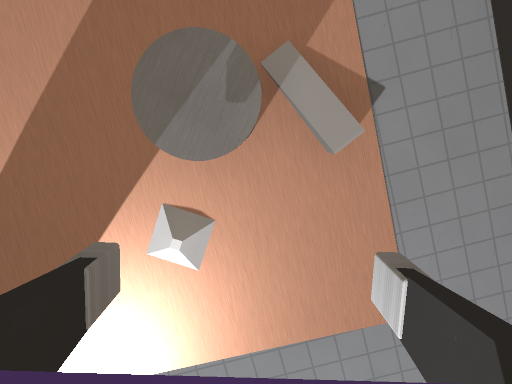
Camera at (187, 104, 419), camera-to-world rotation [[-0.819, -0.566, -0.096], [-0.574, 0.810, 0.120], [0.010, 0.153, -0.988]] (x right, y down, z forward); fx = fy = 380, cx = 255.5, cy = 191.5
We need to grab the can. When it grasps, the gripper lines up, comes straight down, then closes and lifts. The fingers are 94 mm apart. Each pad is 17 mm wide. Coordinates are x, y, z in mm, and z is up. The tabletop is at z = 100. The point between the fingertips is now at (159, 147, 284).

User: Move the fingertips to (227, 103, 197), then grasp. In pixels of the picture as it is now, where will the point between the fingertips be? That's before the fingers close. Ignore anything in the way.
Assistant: (195, 90)

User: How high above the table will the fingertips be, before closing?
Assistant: 97 mm

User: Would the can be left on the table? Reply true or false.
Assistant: false

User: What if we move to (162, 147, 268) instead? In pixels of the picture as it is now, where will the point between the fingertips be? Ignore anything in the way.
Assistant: (241, 254)

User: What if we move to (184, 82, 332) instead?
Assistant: (322, 58)

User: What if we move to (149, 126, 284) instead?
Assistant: (301, 241)

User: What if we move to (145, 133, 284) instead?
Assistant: (299, 262)
